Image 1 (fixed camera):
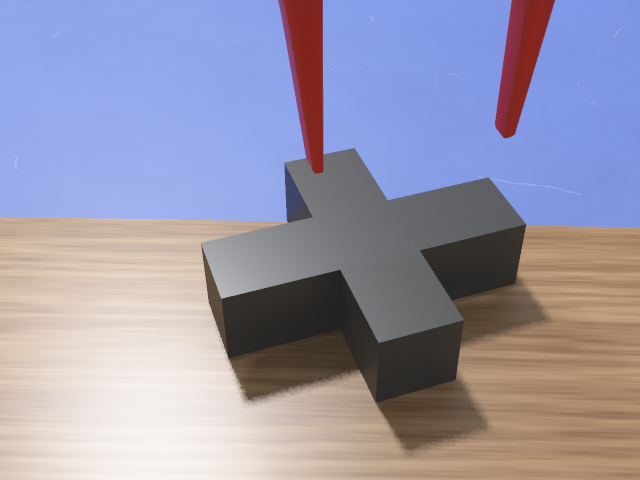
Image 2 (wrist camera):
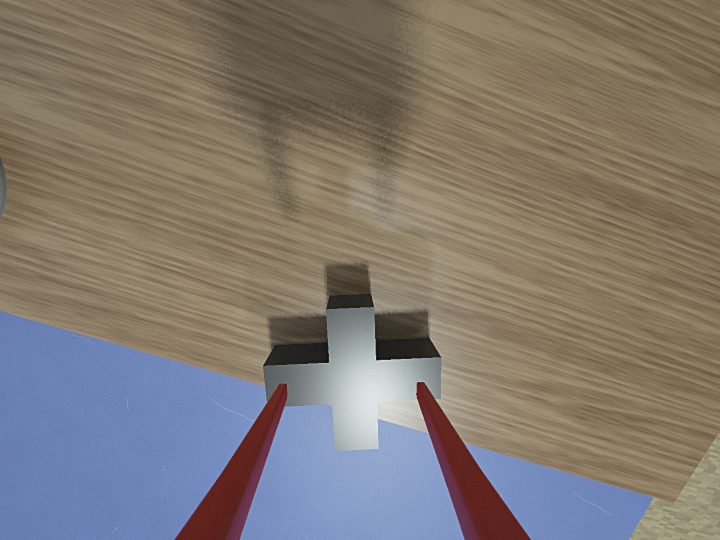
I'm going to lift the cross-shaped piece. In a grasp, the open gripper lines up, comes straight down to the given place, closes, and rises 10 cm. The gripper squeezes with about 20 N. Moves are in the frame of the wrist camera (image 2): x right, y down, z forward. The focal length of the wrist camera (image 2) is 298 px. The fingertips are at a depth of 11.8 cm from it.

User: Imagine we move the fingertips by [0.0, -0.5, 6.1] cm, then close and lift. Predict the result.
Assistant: It's held firmly, and lifts cleanly.

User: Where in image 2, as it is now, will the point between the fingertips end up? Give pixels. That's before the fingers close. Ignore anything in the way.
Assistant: [354, 340]

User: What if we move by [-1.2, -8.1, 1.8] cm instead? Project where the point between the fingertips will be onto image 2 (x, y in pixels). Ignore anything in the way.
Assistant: [325, 194]

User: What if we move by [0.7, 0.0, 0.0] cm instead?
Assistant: [369, 389]

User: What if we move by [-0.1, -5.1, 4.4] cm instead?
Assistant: [352, 263]

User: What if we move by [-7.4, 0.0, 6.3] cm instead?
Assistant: [232, 348]

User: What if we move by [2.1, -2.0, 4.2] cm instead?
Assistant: [393, 321]

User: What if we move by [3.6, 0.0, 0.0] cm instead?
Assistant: [443, 389]

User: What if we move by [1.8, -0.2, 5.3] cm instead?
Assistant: [386, 349]

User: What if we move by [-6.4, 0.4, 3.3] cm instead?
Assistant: [226, 371]
